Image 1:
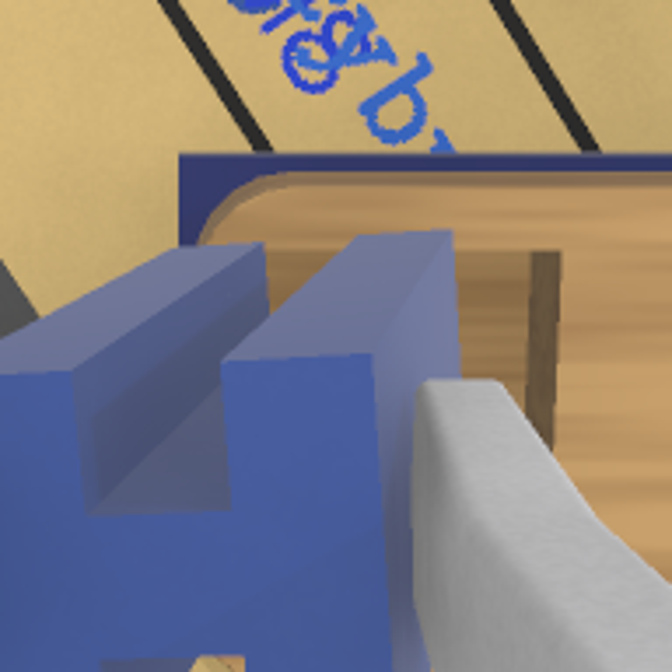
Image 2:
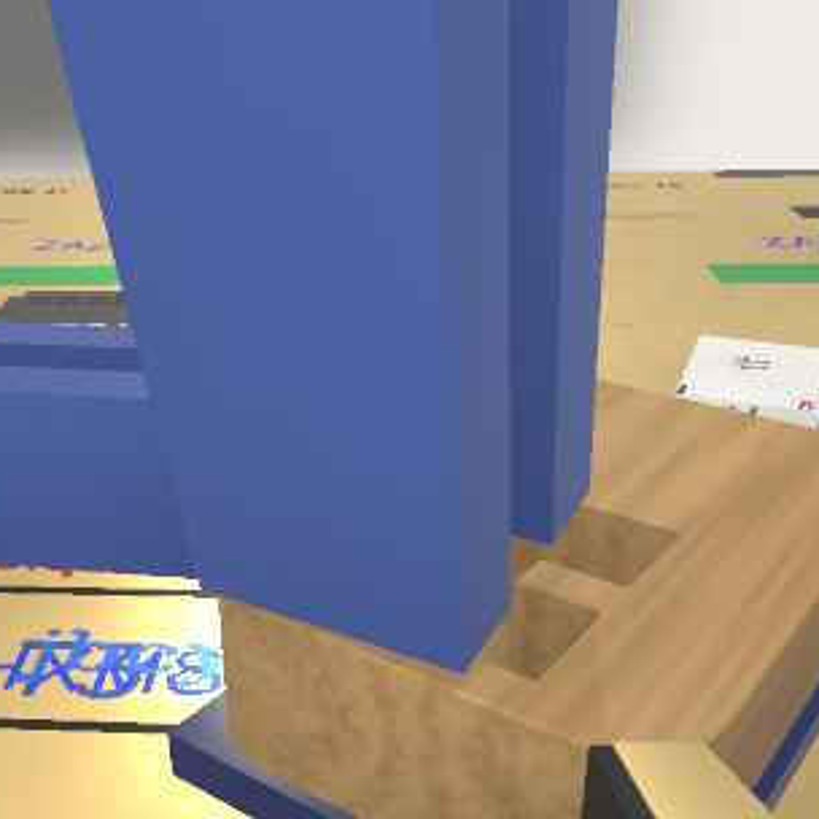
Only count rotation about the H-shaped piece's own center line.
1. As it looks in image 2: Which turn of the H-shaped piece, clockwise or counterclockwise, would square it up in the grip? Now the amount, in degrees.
clockwise, 5°
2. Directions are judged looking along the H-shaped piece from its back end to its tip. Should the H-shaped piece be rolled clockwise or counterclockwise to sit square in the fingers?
clockwise
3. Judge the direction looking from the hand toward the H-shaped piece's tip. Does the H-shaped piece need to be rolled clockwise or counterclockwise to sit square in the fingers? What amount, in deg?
clockwise, 5°
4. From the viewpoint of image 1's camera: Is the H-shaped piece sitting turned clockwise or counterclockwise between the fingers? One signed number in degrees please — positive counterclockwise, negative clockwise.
5
